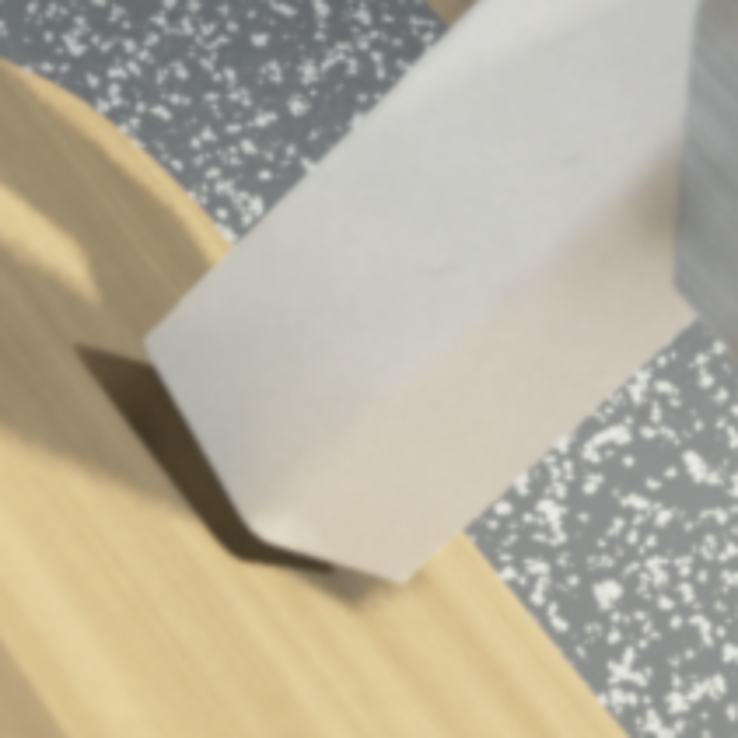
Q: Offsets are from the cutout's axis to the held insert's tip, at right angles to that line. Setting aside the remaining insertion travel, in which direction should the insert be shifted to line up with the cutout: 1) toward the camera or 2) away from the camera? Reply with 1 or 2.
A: 1
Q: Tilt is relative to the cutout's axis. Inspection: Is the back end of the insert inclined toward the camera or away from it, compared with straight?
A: The back end is inclined 6° toward the camera.
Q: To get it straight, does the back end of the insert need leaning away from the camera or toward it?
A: Away from the camera
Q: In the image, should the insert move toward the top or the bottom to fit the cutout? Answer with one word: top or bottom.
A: top
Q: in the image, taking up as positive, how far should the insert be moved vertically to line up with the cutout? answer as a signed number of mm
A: +2.4 mm
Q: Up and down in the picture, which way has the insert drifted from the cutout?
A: Down
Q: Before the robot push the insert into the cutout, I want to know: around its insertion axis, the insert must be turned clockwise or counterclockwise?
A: Counterclockwise
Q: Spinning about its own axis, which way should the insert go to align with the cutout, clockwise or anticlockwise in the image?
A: It should go anticlockwise.
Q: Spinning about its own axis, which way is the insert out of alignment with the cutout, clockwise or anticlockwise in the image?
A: It's out clockwise.
